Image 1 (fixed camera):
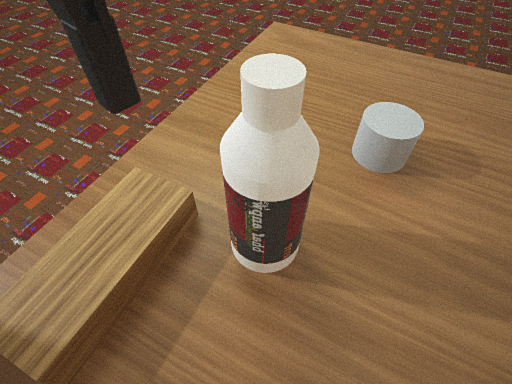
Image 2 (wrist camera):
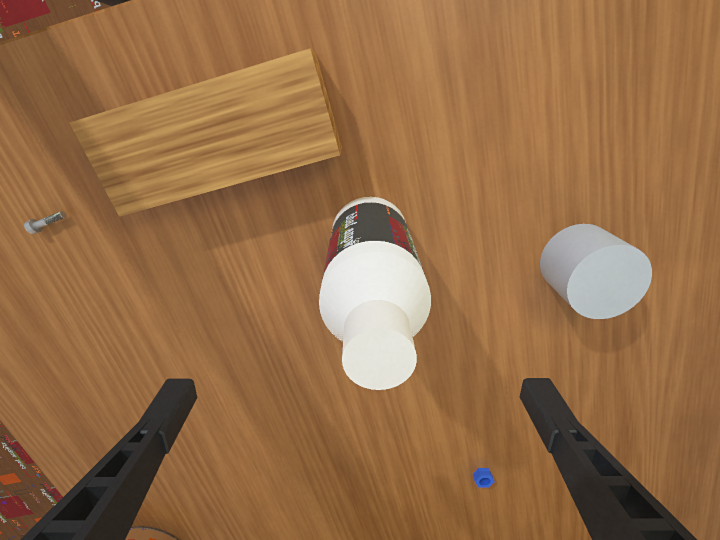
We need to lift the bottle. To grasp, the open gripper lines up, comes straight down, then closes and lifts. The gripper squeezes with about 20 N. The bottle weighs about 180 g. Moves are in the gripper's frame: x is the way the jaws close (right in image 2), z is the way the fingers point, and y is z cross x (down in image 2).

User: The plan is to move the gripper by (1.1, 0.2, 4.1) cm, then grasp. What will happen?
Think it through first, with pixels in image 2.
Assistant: Open fingertips: (258, 327) and (511, 327)
Their height above the table: 12.1 cm
Way in: clear.
The fingers overlap it by 2.3 cm from their tips.
Width at the pads: 2.8 cm
Once gripped, the pads press on it head-on.
Weight: about 180 g
Center of mass: (372, 269), 0.0 cm horizontally from the middle of where it's gripped
The pads can hold that.
Answer: It's held firmly, and lifts cleanly.

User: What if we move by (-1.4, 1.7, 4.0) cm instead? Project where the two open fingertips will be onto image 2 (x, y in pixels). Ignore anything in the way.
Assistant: (203, 357) and (449, 357)

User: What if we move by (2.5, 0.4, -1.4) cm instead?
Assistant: (264, 432) and (617, 431)

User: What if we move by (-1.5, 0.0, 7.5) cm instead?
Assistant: (221, 287) and (435, 287)

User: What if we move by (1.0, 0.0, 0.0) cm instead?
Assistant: (225, 388) and (549, 388)
